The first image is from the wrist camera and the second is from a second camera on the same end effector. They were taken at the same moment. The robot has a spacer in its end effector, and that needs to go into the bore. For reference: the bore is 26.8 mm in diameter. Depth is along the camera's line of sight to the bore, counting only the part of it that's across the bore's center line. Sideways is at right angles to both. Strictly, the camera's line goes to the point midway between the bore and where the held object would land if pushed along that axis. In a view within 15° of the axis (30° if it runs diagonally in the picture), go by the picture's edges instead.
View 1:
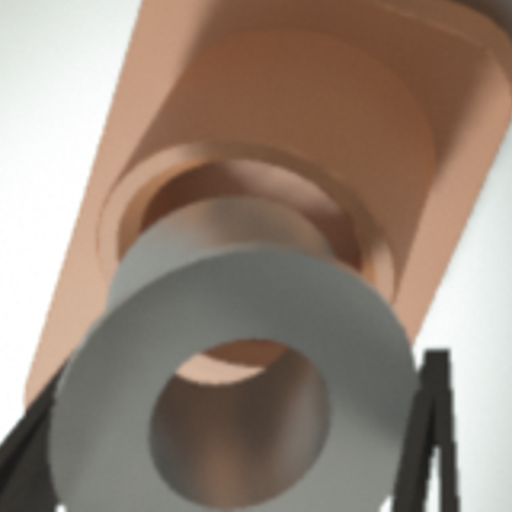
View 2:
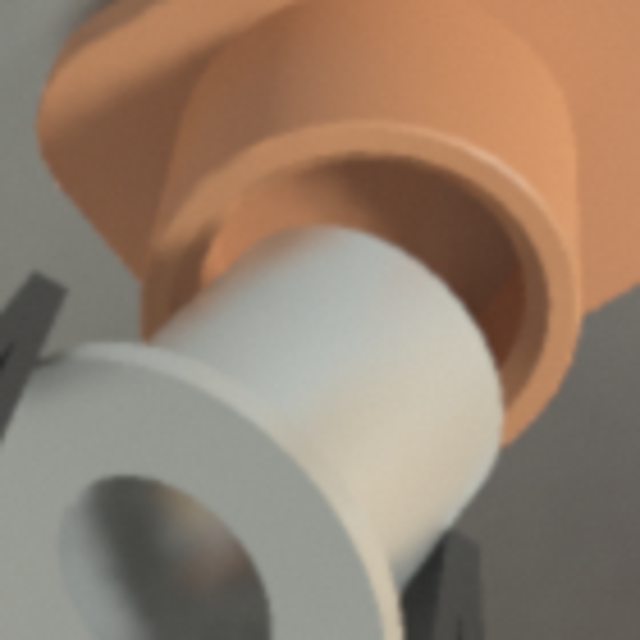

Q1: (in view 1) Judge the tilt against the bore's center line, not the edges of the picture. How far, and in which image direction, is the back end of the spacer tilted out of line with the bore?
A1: 13.7° to the right
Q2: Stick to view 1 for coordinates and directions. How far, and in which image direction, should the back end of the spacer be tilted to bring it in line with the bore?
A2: 13.7° to the left
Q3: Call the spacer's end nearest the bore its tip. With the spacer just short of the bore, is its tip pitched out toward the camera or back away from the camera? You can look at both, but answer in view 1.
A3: Back away from the camera
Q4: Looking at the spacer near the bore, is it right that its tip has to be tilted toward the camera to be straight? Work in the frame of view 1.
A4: Yes
